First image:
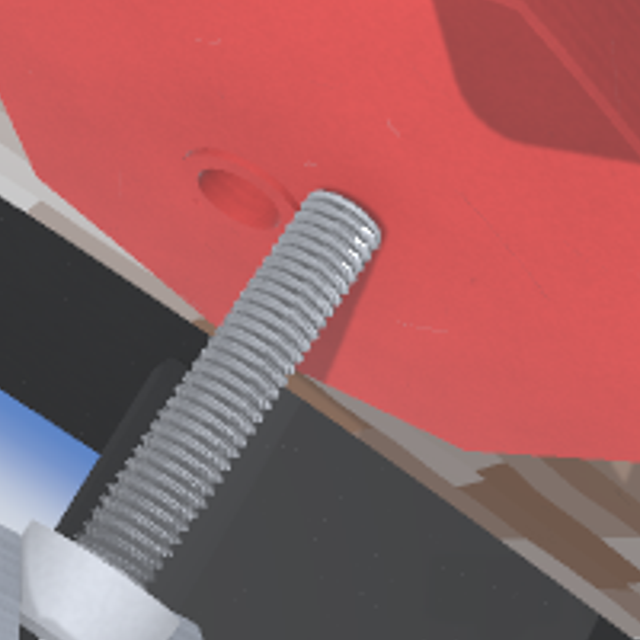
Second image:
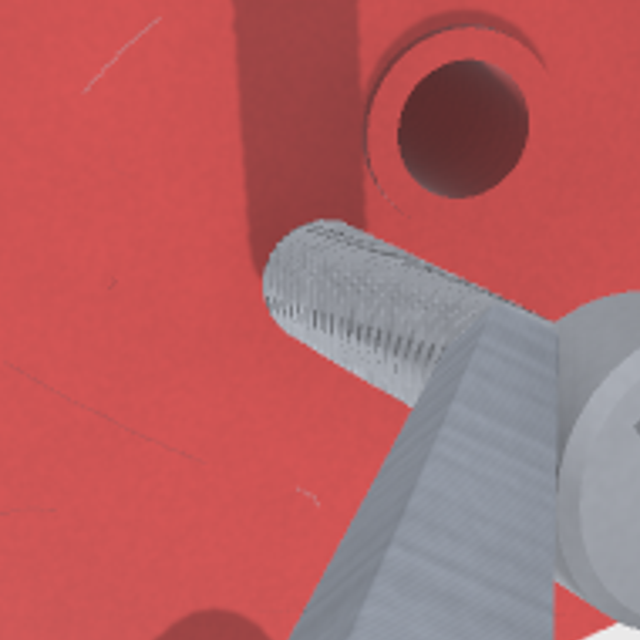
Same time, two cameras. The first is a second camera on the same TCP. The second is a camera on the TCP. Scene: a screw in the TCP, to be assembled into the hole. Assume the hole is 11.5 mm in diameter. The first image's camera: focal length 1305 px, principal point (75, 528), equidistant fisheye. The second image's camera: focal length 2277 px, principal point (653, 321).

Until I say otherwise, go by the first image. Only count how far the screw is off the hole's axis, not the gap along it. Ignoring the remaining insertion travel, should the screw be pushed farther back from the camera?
Yes.

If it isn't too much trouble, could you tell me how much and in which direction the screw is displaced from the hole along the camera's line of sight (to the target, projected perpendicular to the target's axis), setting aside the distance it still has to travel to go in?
12 mm toward the camera
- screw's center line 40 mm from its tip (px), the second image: (561, 408)

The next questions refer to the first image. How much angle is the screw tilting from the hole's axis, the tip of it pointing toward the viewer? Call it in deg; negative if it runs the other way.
4.5

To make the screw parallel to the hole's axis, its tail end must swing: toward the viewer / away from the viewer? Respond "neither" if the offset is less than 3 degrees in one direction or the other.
toward

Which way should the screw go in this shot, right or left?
It should go left.

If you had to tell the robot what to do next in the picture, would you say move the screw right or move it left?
I'd say move it left.
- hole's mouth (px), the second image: (464, 129)
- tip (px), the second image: (318, 279)
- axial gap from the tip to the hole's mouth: 1 mm
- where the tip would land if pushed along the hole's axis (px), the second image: (316, 277)
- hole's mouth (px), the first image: (238, 199)
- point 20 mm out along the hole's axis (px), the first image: (156, 331)

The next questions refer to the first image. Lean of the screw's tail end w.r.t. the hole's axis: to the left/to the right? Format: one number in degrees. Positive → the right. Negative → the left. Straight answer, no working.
-2.9

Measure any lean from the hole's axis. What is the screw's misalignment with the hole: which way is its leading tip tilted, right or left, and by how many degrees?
Right, 2.9 degrees
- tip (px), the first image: (345, 216)
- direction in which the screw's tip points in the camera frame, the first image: [0.56, -0.82, 0.08]
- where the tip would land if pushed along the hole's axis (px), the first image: (347, 212)
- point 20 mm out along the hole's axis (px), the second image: (572, 192)
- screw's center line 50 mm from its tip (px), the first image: (95, 586)

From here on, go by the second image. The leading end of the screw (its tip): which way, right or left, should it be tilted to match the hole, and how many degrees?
Right, 3.4°

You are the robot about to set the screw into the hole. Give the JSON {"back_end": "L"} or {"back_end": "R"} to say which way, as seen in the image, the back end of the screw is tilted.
{"back_end": "R"}

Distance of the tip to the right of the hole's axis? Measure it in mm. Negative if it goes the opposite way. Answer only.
-13

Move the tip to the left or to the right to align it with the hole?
right
